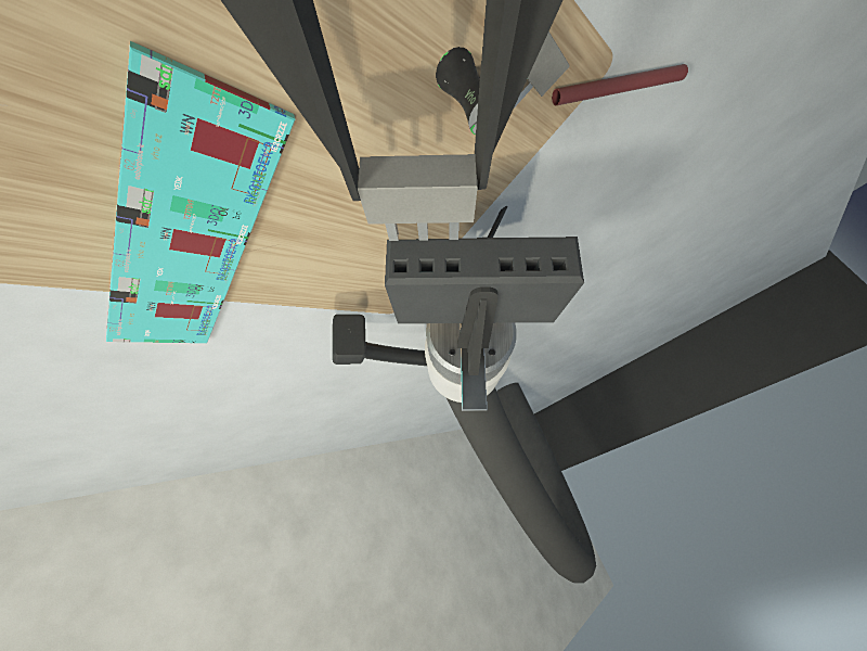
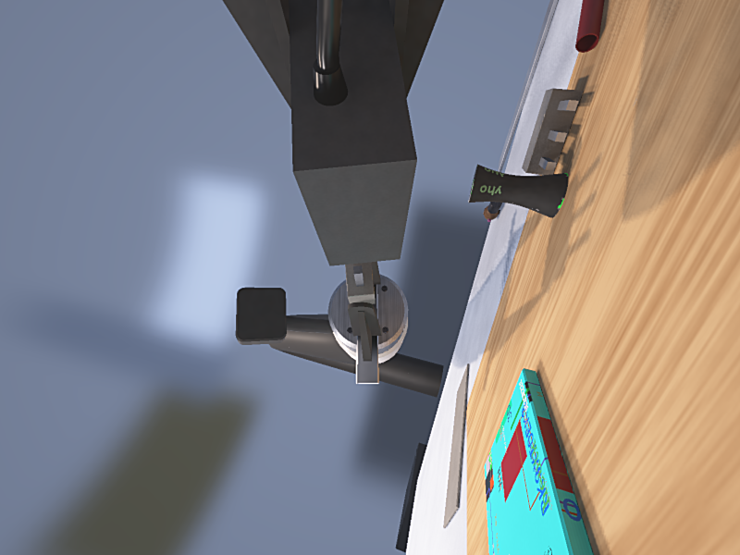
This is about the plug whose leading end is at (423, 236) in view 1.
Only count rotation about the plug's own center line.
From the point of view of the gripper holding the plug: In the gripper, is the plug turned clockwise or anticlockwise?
Clockwise

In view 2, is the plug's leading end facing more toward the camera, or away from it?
Toward
